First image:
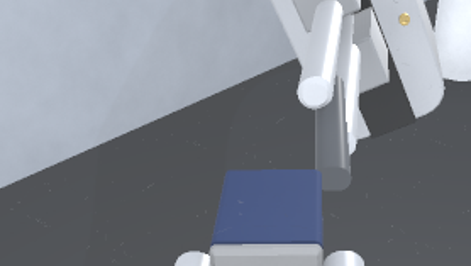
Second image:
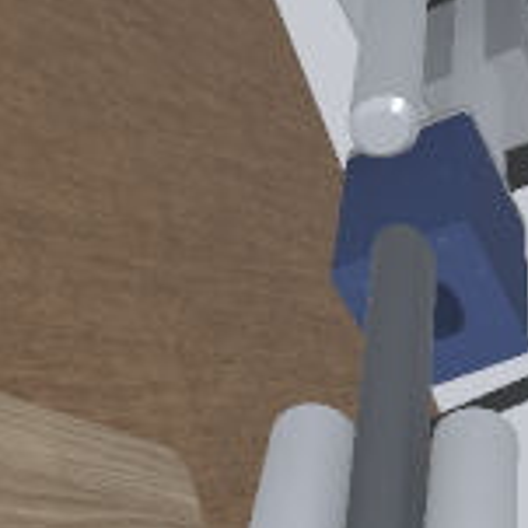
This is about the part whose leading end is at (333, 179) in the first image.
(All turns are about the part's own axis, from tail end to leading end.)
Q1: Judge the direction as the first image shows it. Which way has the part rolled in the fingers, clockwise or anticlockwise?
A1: clockwise

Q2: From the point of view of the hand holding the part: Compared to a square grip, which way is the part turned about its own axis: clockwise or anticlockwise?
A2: anticlockwise

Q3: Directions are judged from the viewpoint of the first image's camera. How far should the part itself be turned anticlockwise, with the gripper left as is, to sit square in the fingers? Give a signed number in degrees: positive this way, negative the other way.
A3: +24

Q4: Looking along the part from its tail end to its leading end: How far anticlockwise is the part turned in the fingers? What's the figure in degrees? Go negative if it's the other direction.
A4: +24
